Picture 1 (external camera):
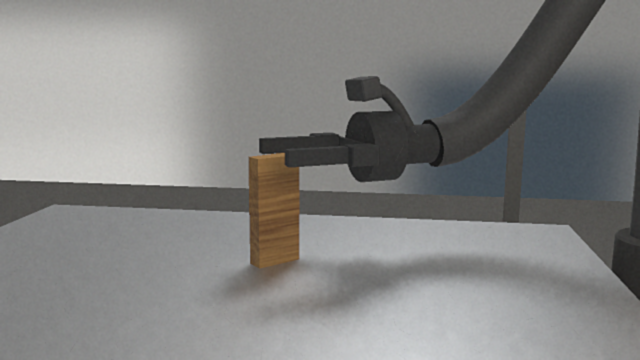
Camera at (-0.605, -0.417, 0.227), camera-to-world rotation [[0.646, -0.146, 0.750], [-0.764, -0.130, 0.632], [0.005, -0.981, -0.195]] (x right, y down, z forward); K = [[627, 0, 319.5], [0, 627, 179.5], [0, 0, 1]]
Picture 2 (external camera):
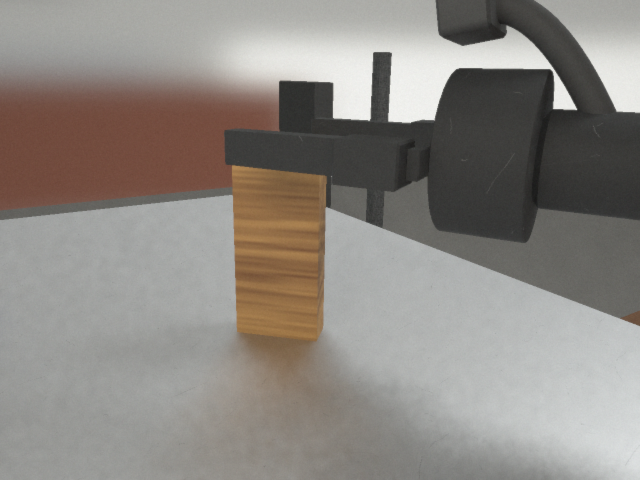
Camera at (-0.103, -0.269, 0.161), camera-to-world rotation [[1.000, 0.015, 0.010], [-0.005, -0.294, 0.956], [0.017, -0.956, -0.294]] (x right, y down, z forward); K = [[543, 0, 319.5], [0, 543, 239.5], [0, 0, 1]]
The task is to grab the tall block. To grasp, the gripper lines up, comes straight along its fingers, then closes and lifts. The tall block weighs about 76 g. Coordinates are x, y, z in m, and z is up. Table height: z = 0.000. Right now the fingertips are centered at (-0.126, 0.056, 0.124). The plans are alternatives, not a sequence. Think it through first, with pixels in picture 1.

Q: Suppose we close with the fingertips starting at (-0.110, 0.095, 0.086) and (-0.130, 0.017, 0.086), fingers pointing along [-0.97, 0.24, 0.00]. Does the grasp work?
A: Open fingertips: (257, 180) and (296, 192)
Their height above the table: 0.086 m
Way in: clear.
The fingers overlap it by 0.023 m from their tips.
Width at the pads: 0.020 m
Once gripped, the pads press on it head-on.
Weight: about 76 g
Center of mass: (274, 209)
The pads can hold that.
Answer: Yes.

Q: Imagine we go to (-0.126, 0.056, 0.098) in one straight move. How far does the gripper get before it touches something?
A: Path of the gripper's tip: (272, 151) to (272, 176)
Height above the table: 0.124 m to 0.098 m
Nothing is in the way.
Answer: All the way

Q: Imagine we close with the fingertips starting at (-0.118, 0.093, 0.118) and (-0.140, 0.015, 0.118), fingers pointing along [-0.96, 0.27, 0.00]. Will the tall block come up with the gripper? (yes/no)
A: Open fingertips: (253, 153) and (290, 163)
Their height above the table: 0.118 m
Way in: clear.
The fingers overlap it by 0.031 m from their tips.
Width at the pads: 0.019 m
Once gripped, the pads press on it head-on.
Weight: about 76 g
Center of mass: (274, 209)
The pads can hold that.
Answer: yes

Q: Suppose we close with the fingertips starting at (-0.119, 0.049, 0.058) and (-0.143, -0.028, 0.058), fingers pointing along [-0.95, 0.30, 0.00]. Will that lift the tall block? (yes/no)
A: Open fingertips: (281, 210) and (320, 227)
Their height above the table: 0.058 m
Way in: a finger hits the tall block at (295, 202).
Answer: no

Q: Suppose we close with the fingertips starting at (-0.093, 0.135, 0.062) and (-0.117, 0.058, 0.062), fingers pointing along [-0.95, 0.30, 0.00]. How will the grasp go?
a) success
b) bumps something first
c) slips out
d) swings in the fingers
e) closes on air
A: Open fingertips: (245, 192) and (276, 206)
Their height above the table: 0.062 m
Way in: a finger hits the tall block at (297, 211).
Answer: b

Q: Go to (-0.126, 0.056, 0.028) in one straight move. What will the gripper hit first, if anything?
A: Path of the gripper's tip: (272, 151) to (272, 237)
Height above the table: 0.124 m to 0.028 m
After 0.084 m, the body of the gripper hits the table at (357, 251).
Answer: The table
